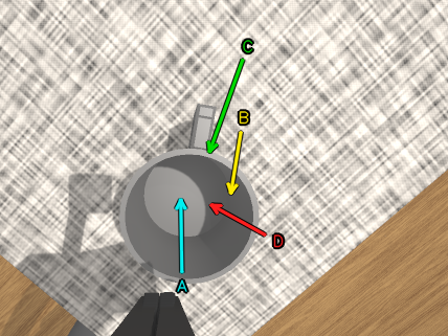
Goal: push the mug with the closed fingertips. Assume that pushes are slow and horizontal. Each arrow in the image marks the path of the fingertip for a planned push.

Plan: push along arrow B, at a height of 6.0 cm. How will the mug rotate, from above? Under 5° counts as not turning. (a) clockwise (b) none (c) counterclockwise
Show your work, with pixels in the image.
The push goes from (240, 132) to (231, 192).
In the image, it goes mostly down.
The center of mass is at (188, 196). Projected to the push's height, it's at (189, 201).
The push's line passes right of the center of mass.
Pushing down, right of the center of mass, turns it clockwise.
Answer: a
